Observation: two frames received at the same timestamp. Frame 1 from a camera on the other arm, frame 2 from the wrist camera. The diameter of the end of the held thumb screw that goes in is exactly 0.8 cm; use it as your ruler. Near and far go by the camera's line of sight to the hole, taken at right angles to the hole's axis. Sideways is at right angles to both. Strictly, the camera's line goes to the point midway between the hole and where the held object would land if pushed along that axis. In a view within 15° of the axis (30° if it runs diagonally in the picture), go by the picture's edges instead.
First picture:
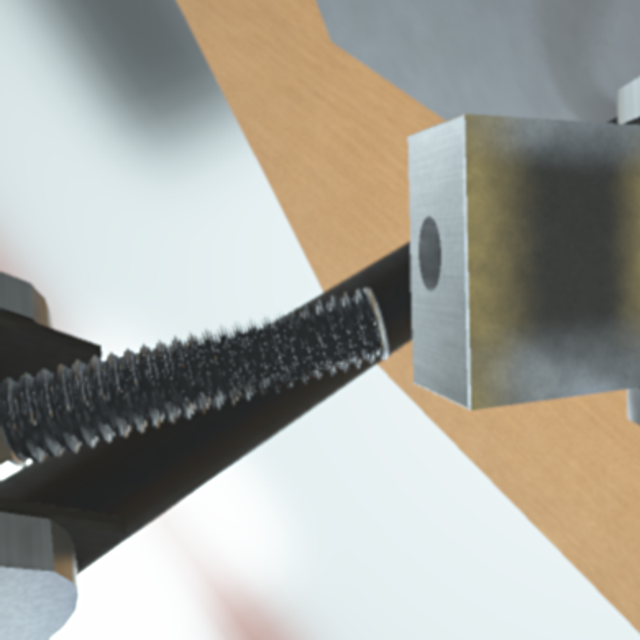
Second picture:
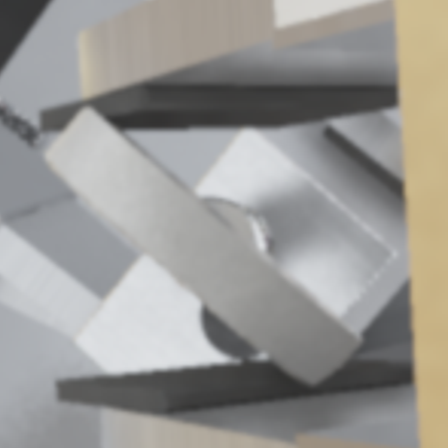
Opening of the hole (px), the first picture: (429, 253)
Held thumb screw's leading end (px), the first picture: (378, 322)
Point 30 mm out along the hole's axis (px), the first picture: (103, 263)
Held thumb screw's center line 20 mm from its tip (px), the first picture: (156, 383)
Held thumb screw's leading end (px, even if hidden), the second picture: (231, 245)
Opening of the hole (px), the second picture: (239, 318)
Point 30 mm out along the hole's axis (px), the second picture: (145, 371)
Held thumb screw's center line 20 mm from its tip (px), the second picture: (219, 246)
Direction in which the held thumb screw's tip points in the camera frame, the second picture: [0.03, -0.02, 1.00]
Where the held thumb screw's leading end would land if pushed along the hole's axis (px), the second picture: (249, 238)
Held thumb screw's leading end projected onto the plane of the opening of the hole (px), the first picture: (443, 318)
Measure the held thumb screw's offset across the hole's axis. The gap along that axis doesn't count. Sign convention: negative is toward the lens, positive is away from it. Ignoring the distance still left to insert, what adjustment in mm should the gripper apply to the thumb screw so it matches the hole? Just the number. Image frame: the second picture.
4.5
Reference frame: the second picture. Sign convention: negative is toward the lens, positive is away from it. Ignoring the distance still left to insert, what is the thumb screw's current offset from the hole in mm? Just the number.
-4.5
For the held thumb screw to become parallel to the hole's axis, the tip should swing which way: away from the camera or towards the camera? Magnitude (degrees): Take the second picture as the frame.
14° towards
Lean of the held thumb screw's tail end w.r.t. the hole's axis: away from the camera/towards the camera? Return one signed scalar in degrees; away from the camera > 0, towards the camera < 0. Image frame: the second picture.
-14
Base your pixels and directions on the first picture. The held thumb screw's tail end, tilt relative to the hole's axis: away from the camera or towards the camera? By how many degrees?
7° away
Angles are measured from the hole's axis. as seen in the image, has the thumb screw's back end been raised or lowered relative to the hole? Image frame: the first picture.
it's been lowered.
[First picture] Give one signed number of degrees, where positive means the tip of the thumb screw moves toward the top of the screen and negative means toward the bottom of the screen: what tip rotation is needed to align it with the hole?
-12
